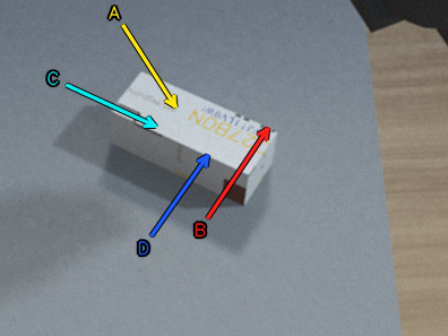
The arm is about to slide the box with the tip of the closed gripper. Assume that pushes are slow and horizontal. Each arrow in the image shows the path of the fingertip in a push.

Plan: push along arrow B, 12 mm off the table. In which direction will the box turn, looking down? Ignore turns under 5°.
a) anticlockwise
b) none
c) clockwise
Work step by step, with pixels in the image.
The push goes from [208, 217] to [267, 129].
In the image, it goes mostly up.
The center of mass is at [191, 137].
The push's line passes right of the center of mass.
Pushing up, right of the center of mass, turns it counterclockwise.
Answer: a
